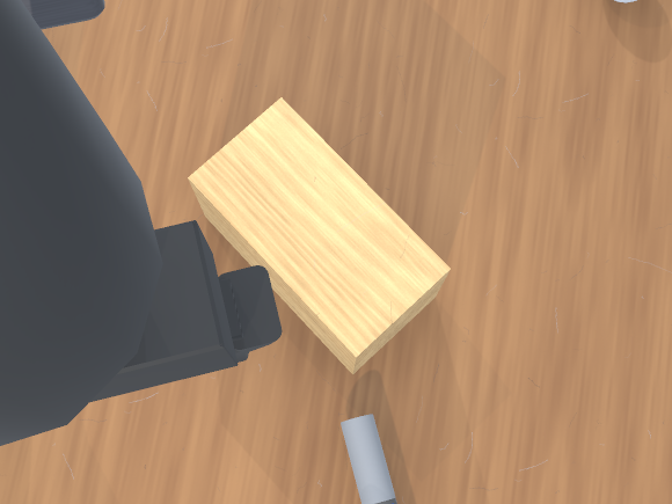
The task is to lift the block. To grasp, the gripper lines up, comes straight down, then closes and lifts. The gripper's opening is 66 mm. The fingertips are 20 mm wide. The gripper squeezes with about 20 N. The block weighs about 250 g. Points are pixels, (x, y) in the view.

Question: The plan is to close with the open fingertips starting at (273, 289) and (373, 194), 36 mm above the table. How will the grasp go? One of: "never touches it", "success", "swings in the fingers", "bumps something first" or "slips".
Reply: success
